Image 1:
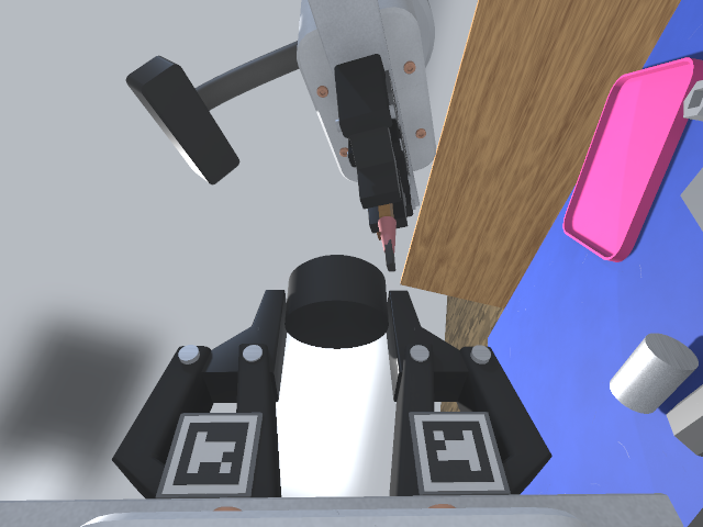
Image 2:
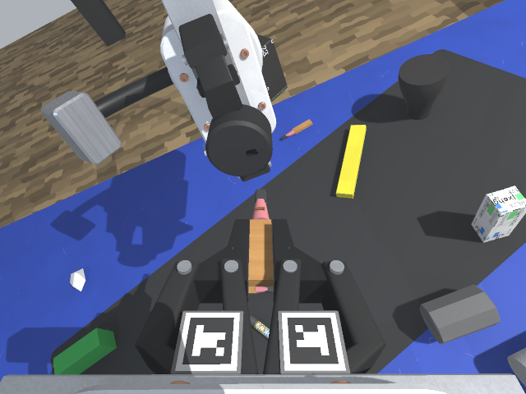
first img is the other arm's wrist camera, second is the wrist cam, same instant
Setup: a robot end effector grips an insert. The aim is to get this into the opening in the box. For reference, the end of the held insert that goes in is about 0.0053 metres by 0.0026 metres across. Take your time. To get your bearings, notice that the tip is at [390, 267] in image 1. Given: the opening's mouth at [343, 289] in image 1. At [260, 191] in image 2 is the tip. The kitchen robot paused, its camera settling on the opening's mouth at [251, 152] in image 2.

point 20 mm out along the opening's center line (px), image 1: [343, 241]
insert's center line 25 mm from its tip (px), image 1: [386, 212]
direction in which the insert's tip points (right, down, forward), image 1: [0.01, 0.81, -0.59]
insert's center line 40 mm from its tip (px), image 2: [260, 264]
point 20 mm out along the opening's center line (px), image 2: [250, 181]
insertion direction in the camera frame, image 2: [-0.01, -0.68, 0.73]
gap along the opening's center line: 8 mm
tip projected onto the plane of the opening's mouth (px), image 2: [260, 179]
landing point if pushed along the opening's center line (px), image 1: [392, 288]

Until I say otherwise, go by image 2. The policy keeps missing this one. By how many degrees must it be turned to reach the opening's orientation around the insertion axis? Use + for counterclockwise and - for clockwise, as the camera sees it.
17.0°

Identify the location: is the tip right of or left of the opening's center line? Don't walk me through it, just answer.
right

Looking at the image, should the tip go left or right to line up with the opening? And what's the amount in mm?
left, 4 mm

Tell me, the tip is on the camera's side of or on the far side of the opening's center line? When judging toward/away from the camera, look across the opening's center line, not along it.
far side
